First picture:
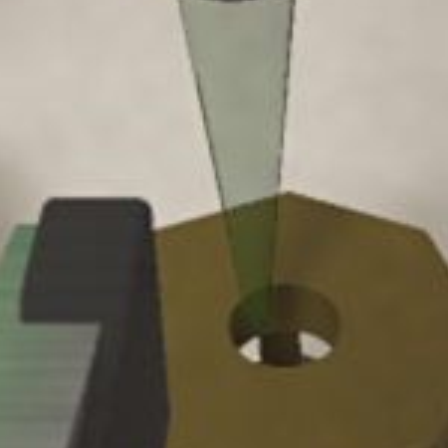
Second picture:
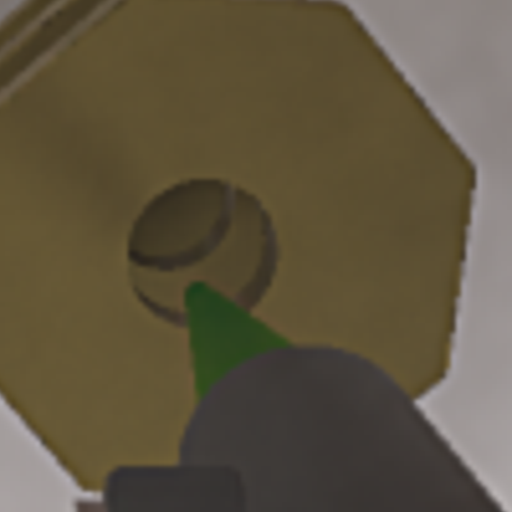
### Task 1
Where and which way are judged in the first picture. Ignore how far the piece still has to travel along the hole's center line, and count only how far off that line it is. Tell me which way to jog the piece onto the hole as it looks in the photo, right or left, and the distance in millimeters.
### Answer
Right, 2.9 millimeters

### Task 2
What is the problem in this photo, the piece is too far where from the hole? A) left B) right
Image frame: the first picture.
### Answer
A

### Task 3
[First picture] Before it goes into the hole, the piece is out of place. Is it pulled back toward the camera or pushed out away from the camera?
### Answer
Pulled back

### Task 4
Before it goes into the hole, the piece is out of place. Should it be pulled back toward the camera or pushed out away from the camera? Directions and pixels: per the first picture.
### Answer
Pushed out
